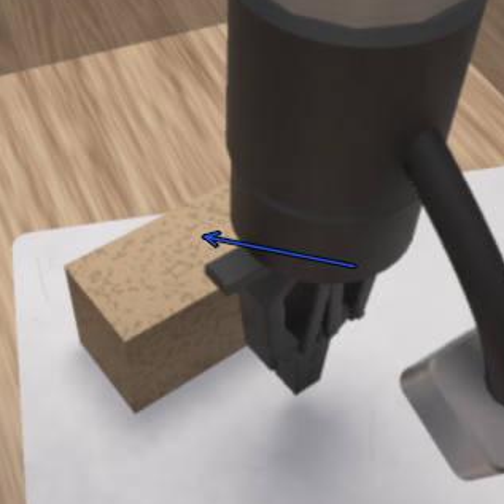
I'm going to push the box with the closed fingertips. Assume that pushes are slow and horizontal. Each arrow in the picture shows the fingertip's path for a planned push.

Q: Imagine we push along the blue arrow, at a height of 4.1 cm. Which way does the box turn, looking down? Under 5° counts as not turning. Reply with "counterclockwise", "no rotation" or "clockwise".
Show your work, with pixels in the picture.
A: The push goes from (354, 266) to (205, 236).
In the picture, it goes mostly left.
The center of mass is at (181, 296). Projected to the push's height, it's at (180, 281).
The push's line passes above the center of mass.
Pushing left, above the center of mass, turns it counterclockwise.
Answer: counterclockwise
